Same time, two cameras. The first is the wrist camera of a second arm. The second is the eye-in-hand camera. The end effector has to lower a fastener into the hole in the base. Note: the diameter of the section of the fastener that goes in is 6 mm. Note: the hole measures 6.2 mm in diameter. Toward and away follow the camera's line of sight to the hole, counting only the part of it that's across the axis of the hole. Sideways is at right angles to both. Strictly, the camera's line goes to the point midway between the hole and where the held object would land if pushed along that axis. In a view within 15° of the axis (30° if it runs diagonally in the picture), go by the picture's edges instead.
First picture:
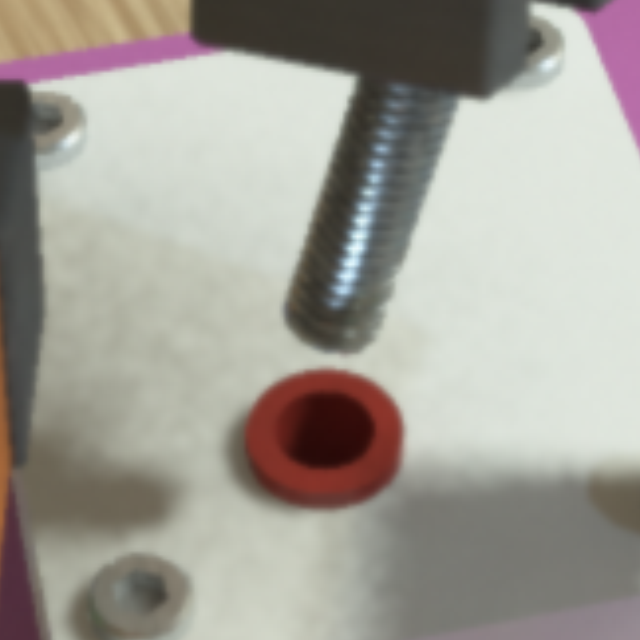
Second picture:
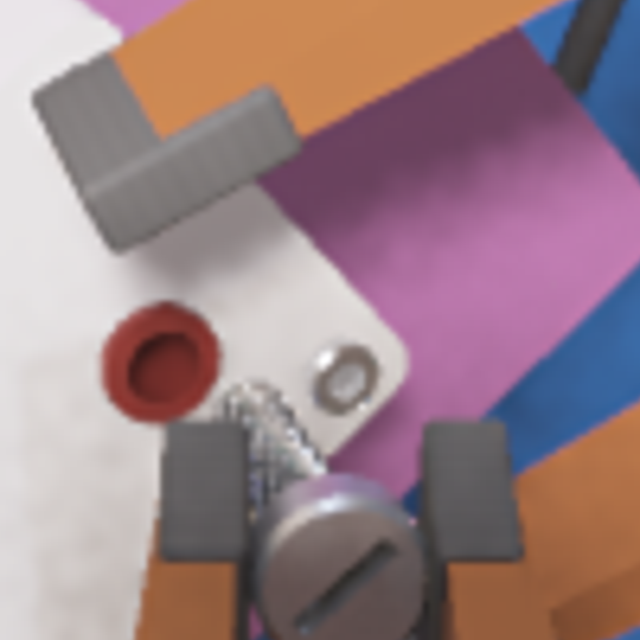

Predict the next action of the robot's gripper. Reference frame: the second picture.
Tilt the fastener's back end 5.1 degrees right and 16.6 degrees farther from the camera, pivoting on its tip. Shift the fastener 2 mm left. Then slide it straight in.

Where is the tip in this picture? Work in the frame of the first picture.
[329, 323]

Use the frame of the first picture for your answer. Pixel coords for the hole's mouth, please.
[324, 429]

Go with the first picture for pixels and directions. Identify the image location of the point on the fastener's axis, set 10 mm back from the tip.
[374, 190]

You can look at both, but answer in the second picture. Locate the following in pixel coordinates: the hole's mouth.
[164, 368]

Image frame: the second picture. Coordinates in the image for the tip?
[250, 415]

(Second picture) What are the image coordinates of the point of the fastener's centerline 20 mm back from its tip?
[299, 504]

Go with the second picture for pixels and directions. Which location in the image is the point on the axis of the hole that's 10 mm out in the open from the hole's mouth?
[215, 422]

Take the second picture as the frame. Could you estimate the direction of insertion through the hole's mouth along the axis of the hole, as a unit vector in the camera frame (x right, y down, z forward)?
[-0.41, -0.41, 0.82]

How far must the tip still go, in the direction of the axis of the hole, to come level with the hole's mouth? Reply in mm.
12 mm

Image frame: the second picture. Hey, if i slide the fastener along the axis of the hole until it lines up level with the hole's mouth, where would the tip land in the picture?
[186, 348]

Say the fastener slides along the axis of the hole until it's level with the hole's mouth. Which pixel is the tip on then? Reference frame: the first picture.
[331, 458]

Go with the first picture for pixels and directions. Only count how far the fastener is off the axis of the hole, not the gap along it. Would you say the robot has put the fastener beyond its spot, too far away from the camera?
No

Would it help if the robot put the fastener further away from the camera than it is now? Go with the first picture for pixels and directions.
Yes
